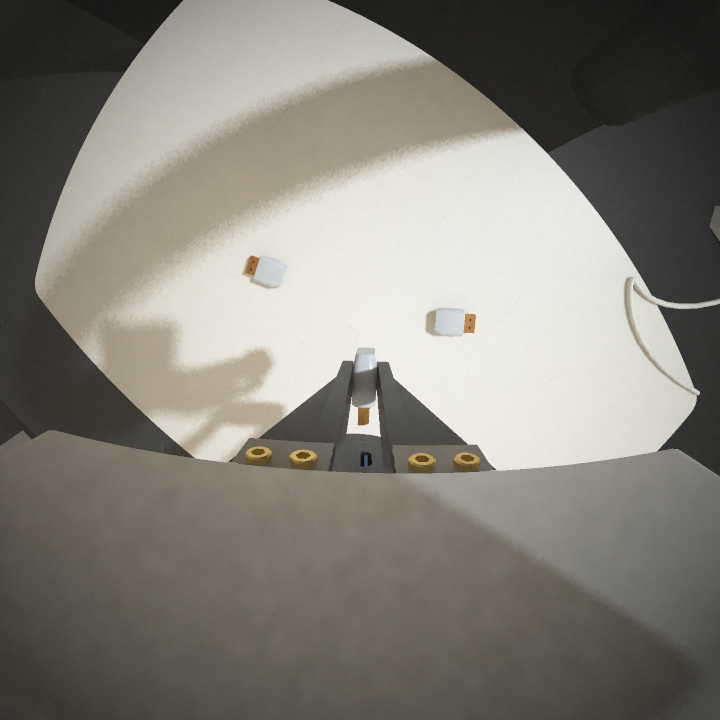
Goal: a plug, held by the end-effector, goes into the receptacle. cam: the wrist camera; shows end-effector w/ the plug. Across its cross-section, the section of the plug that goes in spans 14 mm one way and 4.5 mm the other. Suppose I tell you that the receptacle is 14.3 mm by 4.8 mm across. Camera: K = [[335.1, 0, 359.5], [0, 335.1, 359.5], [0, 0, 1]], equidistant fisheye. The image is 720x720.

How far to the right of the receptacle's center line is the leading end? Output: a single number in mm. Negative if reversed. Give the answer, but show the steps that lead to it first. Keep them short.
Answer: Leading end at (363, 419), receptacle at (366, 459)
Gap along the axis ≈ 15.5 mm
Pushed straight in, it lands at (362, 451)
Its miss has a component of 4.2 px left
Scale that way ≈ 2.28 px/mm
Offset = 4.2 / 2.28 = 1.8 mm
Answer: -1.8
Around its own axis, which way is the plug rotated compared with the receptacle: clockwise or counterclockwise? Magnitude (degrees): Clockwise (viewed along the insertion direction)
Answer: 2° clockwise
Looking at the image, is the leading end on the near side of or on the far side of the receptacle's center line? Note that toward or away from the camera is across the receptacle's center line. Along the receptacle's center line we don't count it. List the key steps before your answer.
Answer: Leading end at (363, 419), receptacle at (366, 459)
Gap along the axis ≈ 15.5 mm
Pushed straight in, it lands at (362, 451)
Its miss has a component of 7.3 px to the far side
Scale that way ≈ 1.0 px/mm
Offset = 7.3 / 1.0 = 7.3 mm
Answer: far side
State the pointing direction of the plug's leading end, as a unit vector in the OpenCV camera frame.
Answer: [-0.02, 0.98, 0.21]
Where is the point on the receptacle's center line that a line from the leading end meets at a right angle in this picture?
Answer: (367, 425)
